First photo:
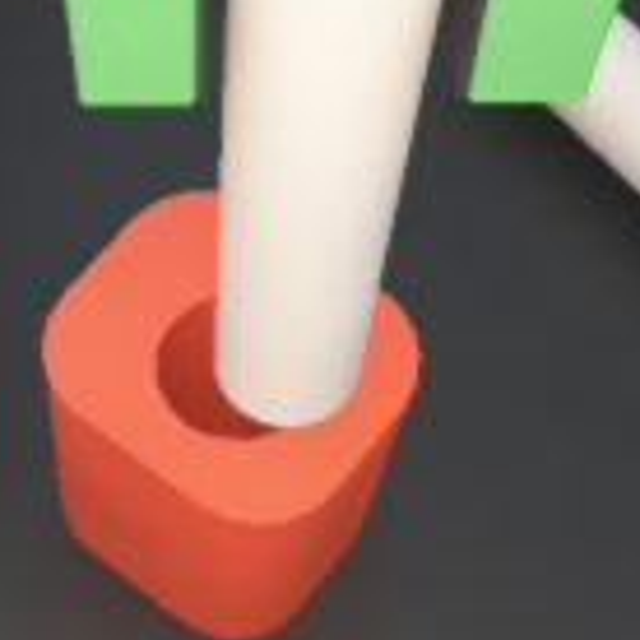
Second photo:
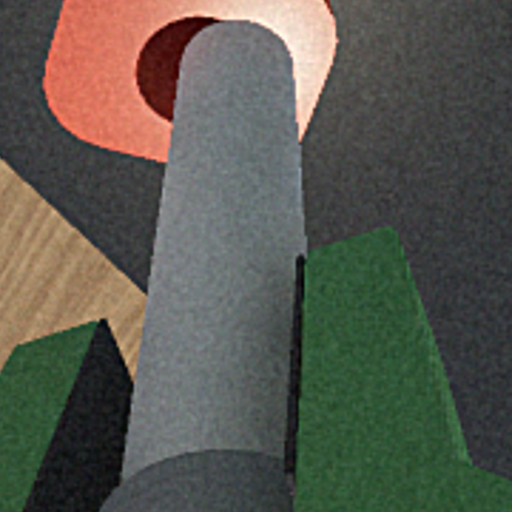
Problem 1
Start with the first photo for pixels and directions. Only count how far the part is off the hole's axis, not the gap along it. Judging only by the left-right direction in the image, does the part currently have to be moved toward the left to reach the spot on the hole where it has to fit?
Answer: Yes

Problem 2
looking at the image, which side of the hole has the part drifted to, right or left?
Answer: right

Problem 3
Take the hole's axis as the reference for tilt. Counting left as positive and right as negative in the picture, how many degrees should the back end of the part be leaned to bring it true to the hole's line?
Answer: -2°
